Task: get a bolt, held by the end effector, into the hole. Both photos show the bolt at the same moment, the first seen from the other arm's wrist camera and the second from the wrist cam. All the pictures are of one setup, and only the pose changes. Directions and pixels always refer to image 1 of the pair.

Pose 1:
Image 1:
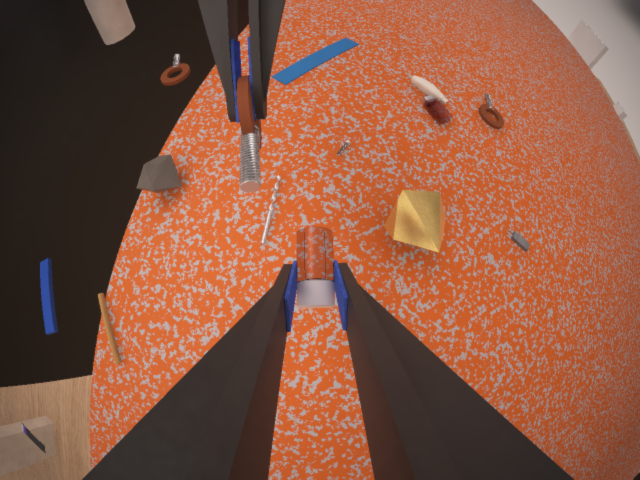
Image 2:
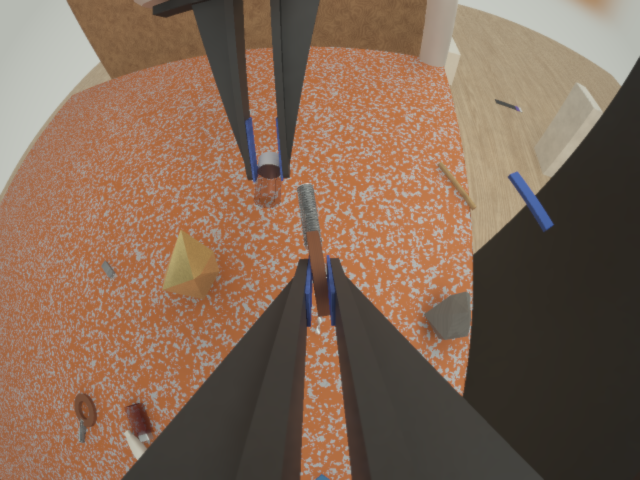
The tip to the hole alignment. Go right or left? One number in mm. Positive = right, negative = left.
25.8

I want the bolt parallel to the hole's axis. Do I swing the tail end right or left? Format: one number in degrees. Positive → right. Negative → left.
6

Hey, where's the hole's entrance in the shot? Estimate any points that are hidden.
[314, 232]

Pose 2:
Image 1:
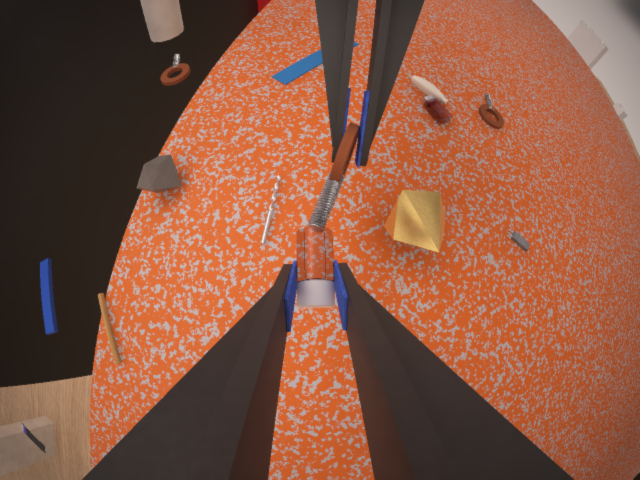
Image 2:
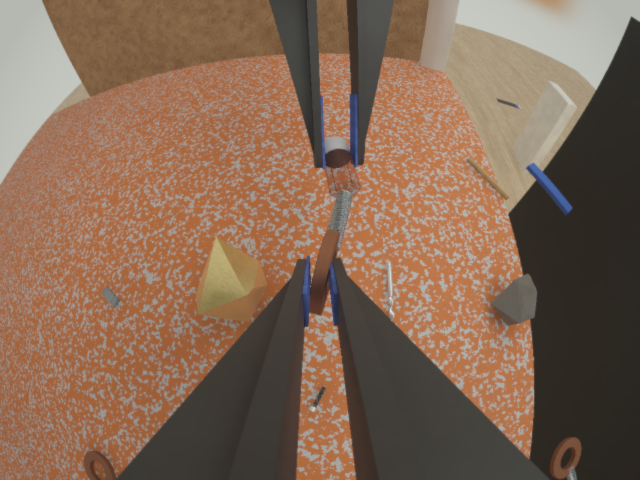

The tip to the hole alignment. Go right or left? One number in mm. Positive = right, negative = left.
-0.3

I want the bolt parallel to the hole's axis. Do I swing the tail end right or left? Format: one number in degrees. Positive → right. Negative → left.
-22

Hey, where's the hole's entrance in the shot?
[314, 232]

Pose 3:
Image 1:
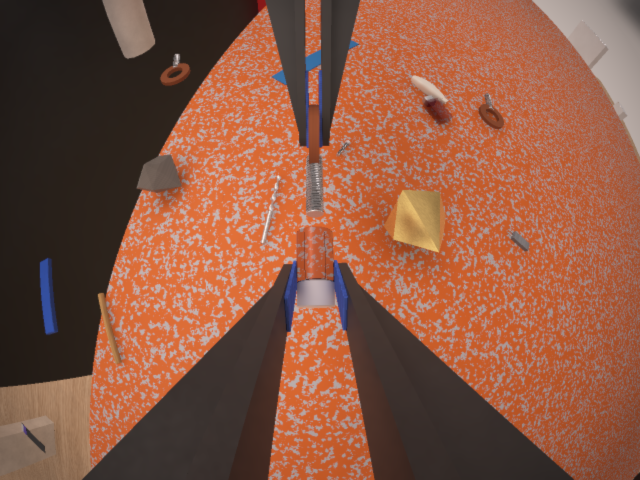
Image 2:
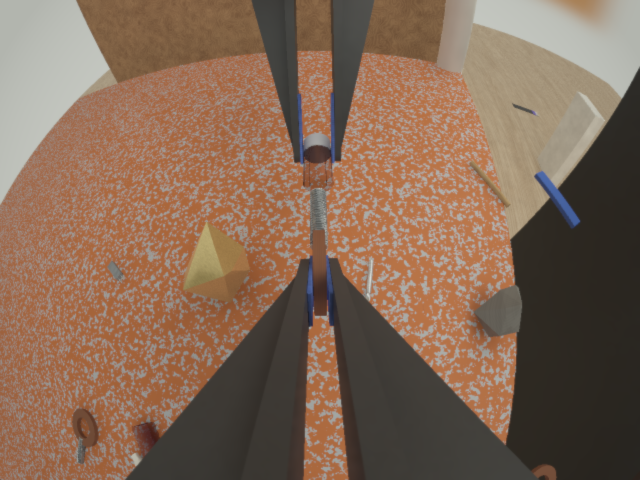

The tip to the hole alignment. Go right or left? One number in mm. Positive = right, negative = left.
-0.3

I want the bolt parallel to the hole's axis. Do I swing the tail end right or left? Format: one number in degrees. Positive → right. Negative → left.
-1

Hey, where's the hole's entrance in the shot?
[314, 232]

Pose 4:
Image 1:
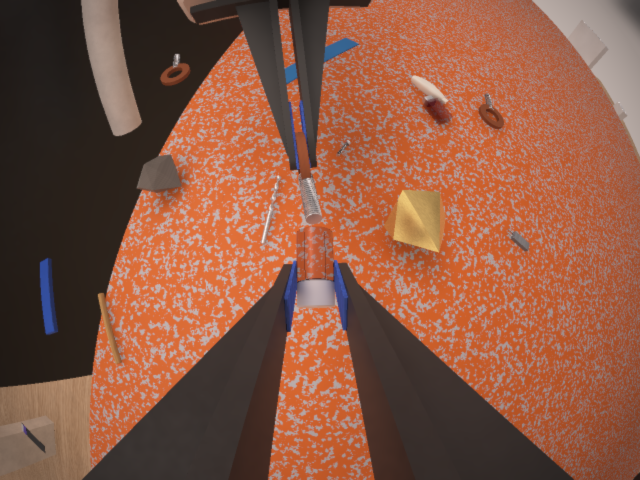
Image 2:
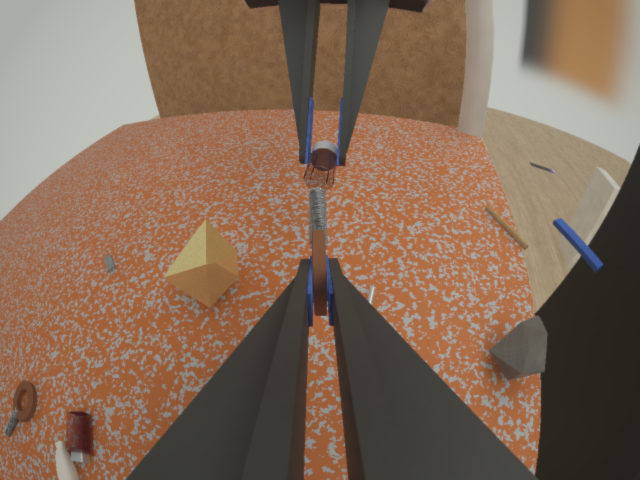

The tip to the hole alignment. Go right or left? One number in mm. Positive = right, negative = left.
0.1

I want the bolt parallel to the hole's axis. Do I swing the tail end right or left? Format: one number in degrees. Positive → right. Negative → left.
8

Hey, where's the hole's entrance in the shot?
[314, 232]
